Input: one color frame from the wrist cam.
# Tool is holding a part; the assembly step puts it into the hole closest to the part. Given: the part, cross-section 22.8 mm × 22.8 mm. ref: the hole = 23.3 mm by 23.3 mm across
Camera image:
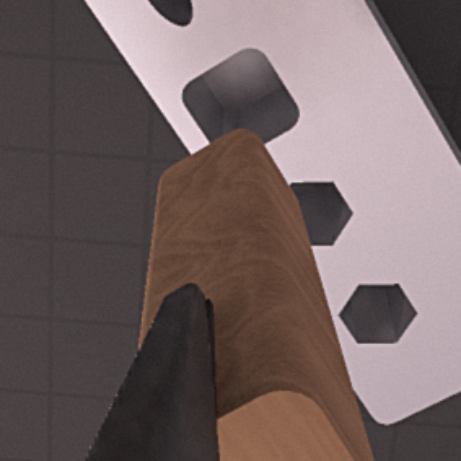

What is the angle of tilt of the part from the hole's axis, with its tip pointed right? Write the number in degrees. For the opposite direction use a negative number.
-3

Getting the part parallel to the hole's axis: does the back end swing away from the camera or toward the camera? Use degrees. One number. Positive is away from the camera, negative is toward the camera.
7

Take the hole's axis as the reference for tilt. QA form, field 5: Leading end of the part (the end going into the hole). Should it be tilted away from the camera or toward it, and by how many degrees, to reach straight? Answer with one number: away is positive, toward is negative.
-7°

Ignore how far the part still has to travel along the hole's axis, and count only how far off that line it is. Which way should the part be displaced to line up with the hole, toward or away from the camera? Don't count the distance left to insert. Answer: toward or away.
toward

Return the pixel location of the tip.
[229, 197]

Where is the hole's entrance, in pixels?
[240, 105]

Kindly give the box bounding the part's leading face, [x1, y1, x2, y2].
[149, 120, 307, 271]

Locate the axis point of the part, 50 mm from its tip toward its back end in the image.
[237, 293]

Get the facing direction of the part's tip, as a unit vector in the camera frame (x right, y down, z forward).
[-0.01, -0.32, 0.95]

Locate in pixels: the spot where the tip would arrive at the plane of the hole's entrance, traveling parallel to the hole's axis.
[234, 109]
